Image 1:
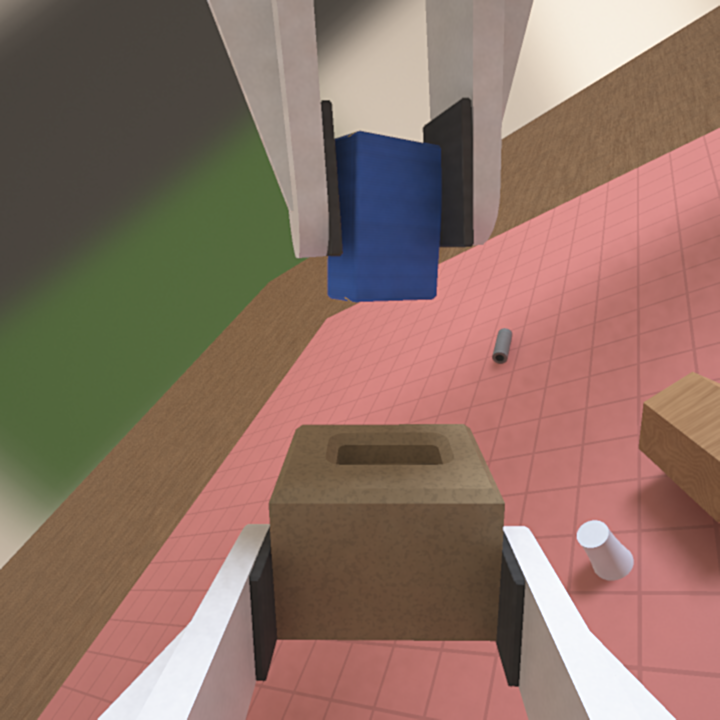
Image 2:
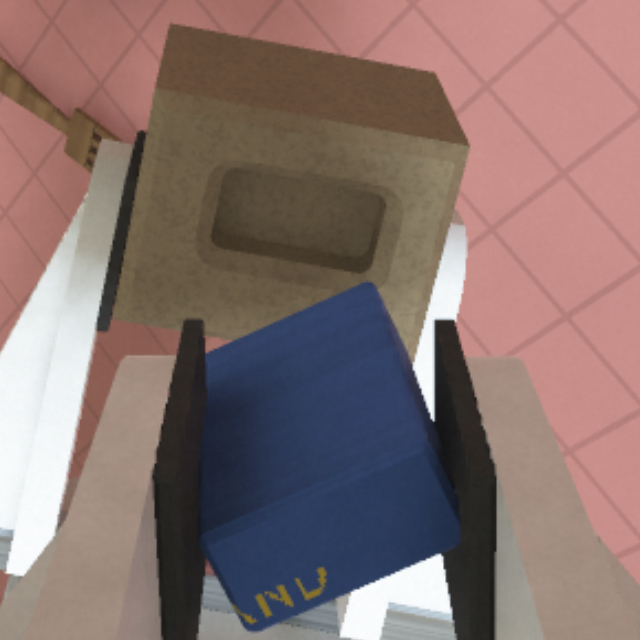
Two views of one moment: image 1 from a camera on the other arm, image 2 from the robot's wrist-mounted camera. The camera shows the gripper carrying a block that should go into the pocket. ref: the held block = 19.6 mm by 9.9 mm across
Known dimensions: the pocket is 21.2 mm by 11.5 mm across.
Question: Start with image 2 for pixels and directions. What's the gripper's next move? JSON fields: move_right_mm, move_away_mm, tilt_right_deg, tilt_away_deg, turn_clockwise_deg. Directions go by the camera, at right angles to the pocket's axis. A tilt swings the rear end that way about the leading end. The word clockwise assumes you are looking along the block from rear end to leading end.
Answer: {"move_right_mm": 0.8, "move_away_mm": 1.2, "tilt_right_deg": -3, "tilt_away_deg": 3, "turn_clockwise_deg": 36}
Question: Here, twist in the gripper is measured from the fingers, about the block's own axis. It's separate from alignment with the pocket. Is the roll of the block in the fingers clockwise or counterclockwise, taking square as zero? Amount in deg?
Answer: 23 degrees counterclockwise
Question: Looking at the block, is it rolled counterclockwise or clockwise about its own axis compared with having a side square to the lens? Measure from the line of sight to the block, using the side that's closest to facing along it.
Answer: counterclockwise
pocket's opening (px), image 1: (388, 447)
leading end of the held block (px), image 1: (382, 299)
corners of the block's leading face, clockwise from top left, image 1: (330, 298), (405, 296), (433, 299), (355, 302)
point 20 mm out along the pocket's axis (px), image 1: (388, 352)
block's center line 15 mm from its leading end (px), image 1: (385, 217)
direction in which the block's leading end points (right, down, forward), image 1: [-0.03, 0.98, 0.20]
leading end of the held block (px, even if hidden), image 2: (302, 356)
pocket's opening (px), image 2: (298, 228)
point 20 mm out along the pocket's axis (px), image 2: (306, 312)
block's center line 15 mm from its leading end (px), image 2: (318, 443)
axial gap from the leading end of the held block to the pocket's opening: 30 mm
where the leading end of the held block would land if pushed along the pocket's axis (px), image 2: (291, 220)
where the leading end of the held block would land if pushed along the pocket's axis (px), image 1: (383, 445)
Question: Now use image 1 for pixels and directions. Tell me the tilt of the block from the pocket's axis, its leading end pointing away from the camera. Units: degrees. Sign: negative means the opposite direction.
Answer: -4
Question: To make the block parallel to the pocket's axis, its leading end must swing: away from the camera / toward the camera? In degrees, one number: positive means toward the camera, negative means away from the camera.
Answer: -4
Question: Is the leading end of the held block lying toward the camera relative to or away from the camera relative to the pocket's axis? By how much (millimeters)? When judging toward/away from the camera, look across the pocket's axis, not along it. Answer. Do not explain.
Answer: 1 mm away
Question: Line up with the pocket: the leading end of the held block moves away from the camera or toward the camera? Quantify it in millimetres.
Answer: 1 mm toward
